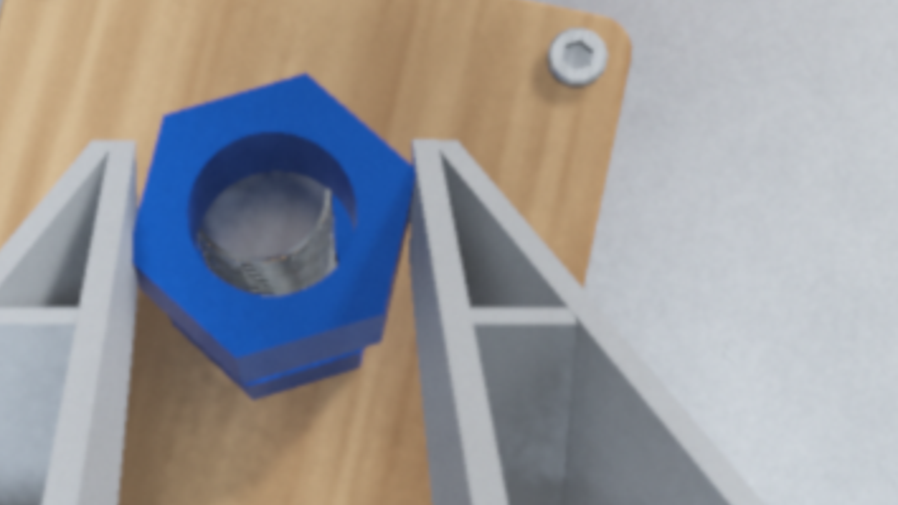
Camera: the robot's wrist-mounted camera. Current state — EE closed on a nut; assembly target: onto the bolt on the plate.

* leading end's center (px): [276, 248]
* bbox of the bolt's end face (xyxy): [186, 121, 329, 261]
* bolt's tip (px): [257, 190]
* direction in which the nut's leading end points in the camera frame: [0.05, 0.26, 0.96]
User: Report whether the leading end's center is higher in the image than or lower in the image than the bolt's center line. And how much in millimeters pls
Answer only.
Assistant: lower, 5.2 mm
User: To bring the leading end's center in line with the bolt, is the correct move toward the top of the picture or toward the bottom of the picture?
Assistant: up
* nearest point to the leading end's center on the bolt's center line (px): [256, 182]
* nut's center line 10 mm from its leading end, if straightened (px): [270, 219]
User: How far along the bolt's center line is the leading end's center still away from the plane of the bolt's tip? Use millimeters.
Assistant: Can't tell exactly when looking along the axis: probably 0 to 9 mm. A side view would help.
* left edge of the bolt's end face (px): [185, 191]
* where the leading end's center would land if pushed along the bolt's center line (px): [277, 254]
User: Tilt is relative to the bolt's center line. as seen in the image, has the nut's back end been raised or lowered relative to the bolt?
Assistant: it's been raised.
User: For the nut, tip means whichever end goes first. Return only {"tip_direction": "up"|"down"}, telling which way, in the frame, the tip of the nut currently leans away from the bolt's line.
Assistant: {"tip_direction": "down"}
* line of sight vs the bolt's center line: 14.0°
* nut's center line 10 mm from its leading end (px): [271, 213]
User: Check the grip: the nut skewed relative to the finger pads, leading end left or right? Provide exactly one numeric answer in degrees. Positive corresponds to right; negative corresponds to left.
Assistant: +1.9
